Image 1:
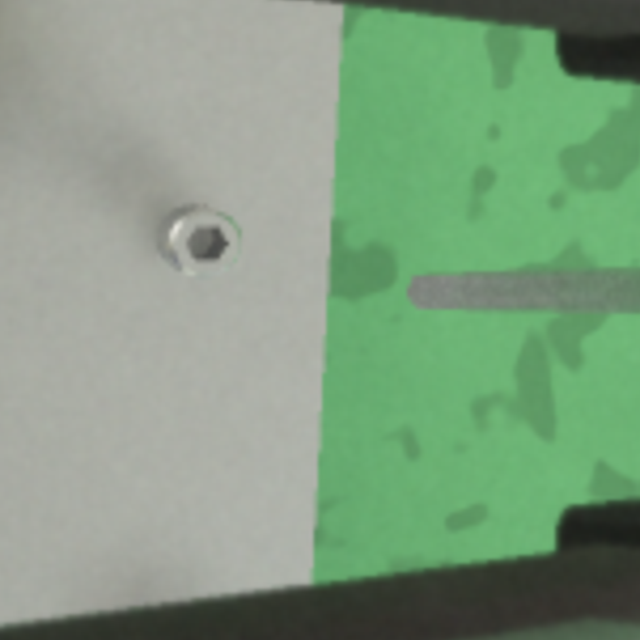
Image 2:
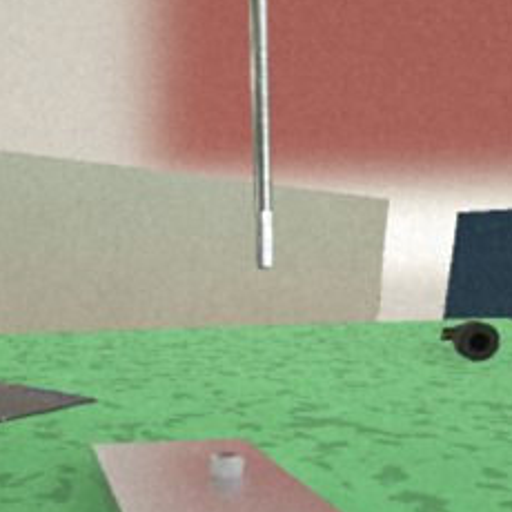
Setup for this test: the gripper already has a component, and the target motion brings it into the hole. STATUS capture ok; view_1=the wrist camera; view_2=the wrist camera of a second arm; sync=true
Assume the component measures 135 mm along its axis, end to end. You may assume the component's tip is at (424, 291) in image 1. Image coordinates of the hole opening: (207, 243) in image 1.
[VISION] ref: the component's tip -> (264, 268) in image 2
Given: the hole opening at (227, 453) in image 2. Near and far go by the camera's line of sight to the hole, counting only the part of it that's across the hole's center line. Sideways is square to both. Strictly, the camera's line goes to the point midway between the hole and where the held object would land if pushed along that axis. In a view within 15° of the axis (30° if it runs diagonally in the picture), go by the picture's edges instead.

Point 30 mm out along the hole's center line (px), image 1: (322, 290)
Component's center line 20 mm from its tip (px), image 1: (521, 290)
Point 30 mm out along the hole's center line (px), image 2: (233, 301)
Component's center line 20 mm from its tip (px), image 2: (261, 157)
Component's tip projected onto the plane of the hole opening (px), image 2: (254, 451)
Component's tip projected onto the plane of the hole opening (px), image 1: (274, 236)
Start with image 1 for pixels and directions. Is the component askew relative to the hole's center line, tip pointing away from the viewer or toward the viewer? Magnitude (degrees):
5° away
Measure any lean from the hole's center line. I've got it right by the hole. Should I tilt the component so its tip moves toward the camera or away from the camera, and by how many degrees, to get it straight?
Tip toward the camera, 5°
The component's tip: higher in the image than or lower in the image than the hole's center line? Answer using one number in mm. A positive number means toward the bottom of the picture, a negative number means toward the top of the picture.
-3.0
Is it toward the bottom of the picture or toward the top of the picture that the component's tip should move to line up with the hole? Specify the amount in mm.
3.0 mm down
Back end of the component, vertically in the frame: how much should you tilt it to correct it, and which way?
7°, down
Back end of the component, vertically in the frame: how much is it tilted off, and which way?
7°, up
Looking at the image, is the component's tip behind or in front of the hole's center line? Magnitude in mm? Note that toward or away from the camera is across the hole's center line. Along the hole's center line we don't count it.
5.3 mm behind
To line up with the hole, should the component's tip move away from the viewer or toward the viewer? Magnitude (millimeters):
5.3 mm toward
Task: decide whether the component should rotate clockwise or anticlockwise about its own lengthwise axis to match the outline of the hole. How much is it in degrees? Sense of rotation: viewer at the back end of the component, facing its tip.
Can't tell exactly from this view: probably between 12° clockwise and 17° anticlockwise. A closer look or another angle would help.
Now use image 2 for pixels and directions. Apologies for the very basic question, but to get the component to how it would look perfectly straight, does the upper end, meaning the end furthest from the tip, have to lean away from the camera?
No
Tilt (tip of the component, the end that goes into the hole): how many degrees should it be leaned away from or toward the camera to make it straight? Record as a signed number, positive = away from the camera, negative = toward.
8°
